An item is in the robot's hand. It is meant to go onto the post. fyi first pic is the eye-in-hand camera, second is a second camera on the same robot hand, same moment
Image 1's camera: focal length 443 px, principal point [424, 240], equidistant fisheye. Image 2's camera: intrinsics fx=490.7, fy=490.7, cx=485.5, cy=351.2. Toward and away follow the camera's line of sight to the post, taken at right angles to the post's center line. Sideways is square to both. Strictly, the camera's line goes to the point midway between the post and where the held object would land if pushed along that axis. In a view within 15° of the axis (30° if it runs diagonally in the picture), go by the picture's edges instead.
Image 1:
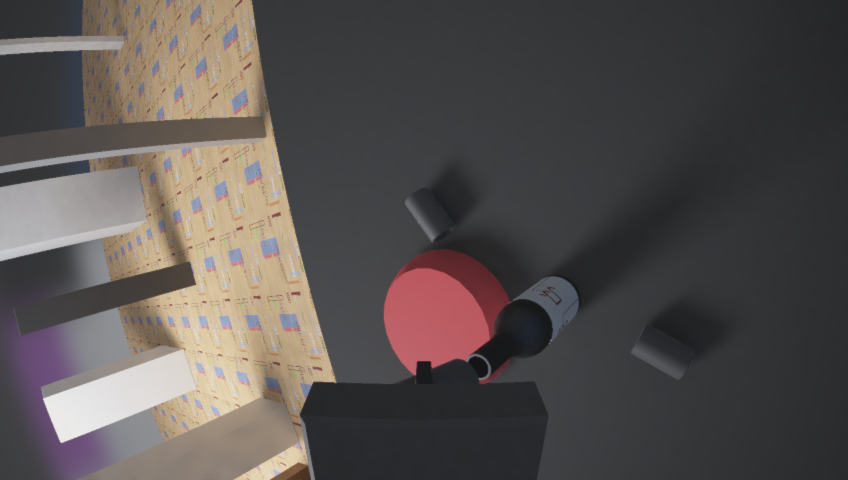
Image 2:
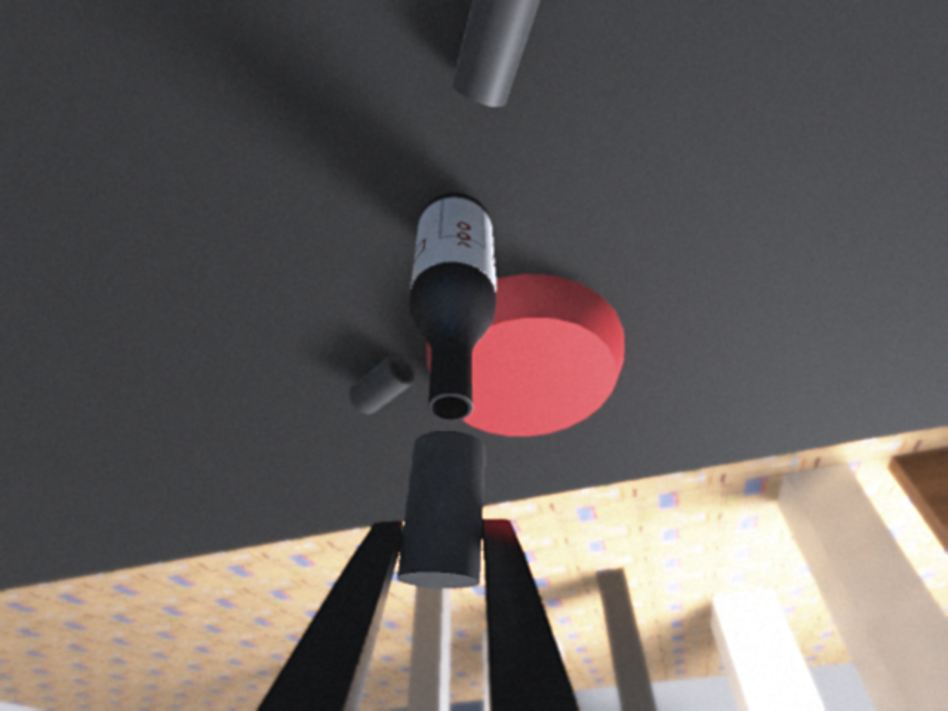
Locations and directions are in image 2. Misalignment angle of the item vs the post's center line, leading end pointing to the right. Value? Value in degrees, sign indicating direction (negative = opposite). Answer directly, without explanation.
3

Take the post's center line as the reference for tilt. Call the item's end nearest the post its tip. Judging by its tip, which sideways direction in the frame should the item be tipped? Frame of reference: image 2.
Left

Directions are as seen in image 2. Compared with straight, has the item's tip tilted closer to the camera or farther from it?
Closer to the camera.

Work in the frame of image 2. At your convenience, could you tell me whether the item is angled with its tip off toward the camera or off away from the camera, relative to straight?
Toward

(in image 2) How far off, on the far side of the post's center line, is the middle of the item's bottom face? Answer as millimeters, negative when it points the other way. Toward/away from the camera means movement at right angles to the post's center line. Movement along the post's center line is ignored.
0
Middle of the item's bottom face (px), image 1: [462, 380]
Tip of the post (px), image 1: [478, 367]
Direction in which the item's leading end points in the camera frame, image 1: [0.72, -0.10, 0.68]
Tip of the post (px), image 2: [450, 408]
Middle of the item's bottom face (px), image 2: [449, 446]
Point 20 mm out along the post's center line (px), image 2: [448, 481]
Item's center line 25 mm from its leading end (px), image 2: [440, 562]
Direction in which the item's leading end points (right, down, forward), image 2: [0.03, -0.82, 0.58]
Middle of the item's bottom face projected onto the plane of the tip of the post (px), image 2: [450, 408]
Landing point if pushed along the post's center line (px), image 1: [478, 367]
